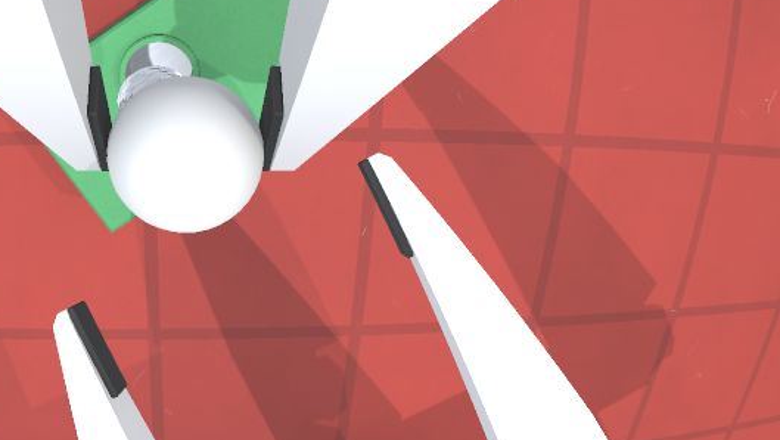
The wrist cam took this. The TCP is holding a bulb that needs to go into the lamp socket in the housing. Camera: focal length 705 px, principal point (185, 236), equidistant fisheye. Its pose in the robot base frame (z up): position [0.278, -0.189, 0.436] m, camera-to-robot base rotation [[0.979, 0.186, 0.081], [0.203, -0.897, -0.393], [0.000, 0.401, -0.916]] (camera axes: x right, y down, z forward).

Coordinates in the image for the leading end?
(154, 100)
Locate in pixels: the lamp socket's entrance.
(158, 75)
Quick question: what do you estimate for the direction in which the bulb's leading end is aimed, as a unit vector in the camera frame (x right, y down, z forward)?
[-0.20, -0.45, 0.87]
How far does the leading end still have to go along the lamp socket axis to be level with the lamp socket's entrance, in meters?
Unclear from nearly end-on: about 0.0120 to 0.0280 m. A look from the side would help.
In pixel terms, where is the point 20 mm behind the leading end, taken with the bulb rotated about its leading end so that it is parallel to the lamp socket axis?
(149, 128)
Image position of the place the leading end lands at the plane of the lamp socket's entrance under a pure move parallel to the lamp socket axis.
(158, 79)
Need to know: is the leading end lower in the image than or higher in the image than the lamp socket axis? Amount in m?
0.0009 m lower
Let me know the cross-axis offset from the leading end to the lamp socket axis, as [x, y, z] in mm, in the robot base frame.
[0.0, 0.9, 0.0]
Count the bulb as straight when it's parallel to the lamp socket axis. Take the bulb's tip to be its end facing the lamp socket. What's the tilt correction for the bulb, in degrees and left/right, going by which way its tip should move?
11° right
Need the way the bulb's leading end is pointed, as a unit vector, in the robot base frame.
[-0.21, 0.02, -0.98]
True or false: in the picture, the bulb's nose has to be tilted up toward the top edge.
False
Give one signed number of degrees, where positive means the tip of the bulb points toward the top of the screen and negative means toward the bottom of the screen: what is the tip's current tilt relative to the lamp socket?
3
